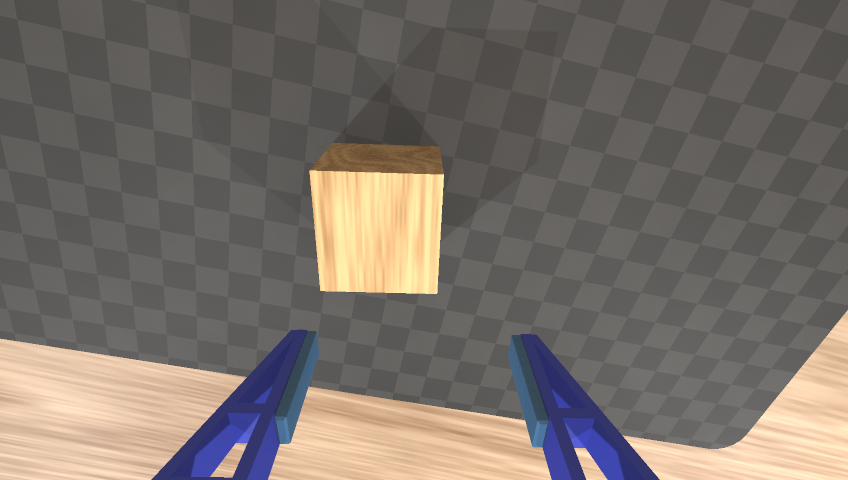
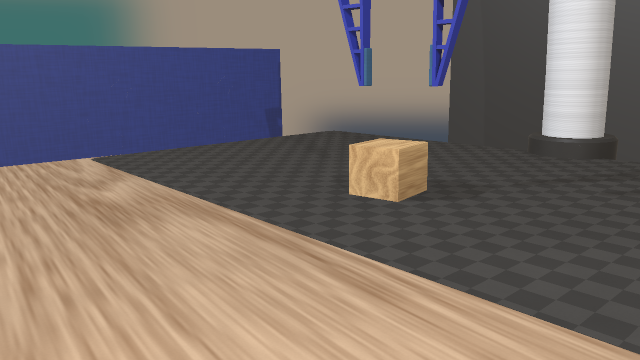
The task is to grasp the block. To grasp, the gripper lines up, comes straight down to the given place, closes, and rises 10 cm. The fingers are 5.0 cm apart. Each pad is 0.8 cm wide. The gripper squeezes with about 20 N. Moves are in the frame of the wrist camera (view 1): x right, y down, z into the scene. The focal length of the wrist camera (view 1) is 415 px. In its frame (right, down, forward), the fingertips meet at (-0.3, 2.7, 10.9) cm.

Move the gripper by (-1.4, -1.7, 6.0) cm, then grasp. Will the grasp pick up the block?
Yes
